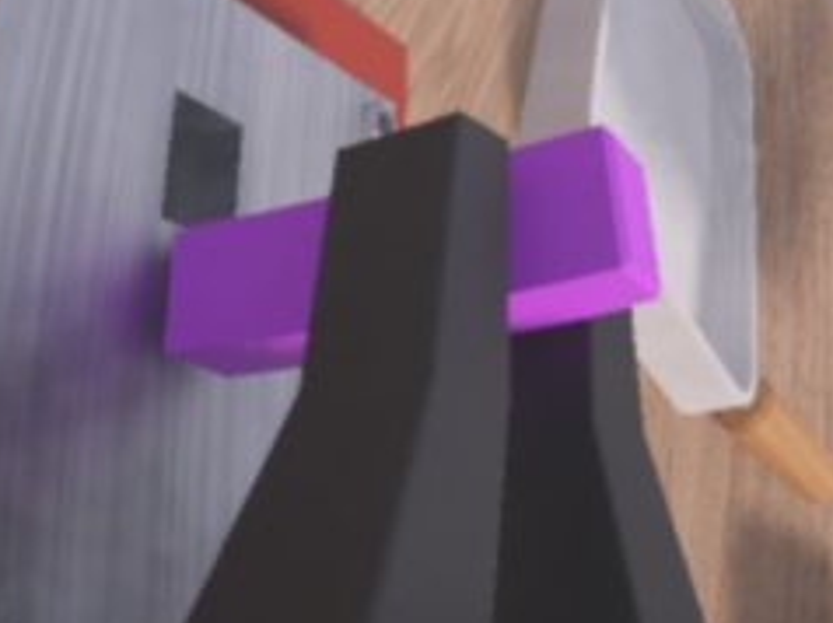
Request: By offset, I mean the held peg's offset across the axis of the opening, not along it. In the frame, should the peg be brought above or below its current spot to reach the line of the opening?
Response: Above
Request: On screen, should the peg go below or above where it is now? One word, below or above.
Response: above
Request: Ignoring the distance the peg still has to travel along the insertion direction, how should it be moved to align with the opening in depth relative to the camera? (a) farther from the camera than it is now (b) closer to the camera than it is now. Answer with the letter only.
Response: a
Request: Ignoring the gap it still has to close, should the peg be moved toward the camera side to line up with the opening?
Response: No
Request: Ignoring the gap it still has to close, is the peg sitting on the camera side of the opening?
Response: Yes
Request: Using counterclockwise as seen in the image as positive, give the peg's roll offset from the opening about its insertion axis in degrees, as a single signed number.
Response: -4
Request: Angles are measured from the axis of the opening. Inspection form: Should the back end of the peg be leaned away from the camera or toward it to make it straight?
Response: The back end should be leaned 5° toward the camera.
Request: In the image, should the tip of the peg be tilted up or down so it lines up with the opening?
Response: up
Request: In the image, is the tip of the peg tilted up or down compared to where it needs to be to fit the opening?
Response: down
